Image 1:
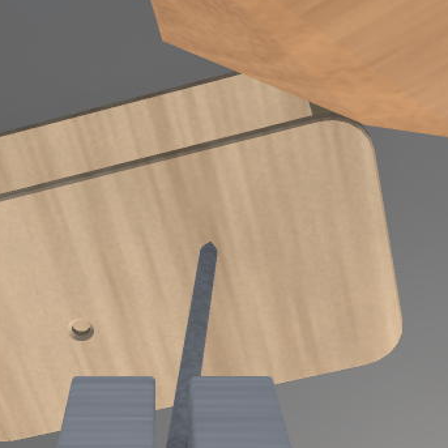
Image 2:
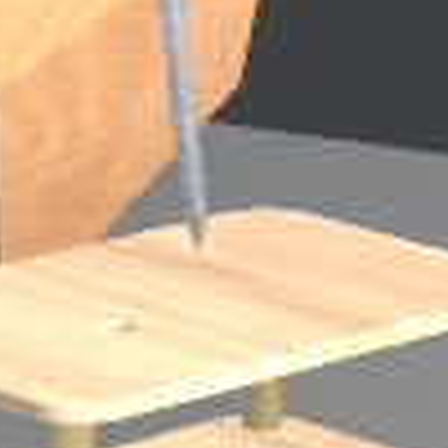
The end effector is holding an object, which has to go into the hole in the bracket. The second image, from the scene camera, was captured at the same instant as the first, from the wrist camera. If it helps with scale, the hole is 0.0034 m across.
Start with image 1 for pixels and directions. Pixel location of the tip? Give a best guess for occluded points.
(210, 242)

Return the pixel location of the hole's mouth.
(80, 330)

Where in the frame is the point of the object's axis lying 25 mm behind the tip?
(200, 305)

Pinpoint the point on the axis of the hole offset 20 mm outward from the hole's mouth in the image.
(74, 396)

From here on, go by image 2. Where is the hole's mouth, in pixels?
(116, 325)

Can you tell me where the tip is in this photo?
(199, 248)

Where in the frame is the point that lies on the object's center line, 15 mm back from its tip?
(185, 126)

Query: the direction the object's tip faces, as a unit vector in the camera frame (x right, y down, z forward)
[0.12, 0.93, 0.34]

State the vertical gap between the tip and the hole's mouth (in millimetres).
2.1

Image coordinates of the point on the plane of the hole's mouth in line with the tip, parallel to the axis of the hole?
(198, 265)

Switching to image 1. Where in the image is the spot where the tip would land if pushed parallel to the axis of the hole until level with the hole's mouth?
(209, 236)

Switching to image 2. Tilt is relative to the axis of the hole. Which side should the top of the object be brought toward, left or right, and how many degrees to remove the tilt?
Right, 8.6°

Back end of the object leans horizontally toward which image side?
Left

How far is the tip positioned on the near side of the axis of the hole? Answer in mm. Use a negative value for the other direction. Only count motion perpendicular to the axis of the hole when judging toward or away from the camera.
-27.7

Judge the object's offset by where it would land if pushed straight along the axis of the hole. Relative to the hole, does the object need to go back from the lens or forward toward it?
Forward toward the lens, 27.7 mm.

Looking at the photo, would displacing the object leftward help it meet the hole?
Yes

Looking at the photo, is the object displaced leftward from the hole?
No

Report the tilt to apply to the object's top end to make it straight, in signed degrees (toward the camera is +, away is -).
+2.7°

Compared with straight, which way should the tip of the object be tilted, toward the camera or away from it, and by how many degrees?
Away from the camera, 2.7°

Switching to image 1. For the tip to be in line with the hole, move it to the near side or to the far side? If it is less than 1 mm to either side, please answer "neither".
Far side

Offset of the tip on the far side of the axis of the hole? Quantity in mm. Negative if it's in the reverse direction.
-19.1

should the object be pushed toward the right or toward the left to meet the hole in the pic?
toward the left

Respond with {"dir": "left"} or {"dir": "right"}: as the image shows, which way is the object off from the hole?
{"dir": "right"}
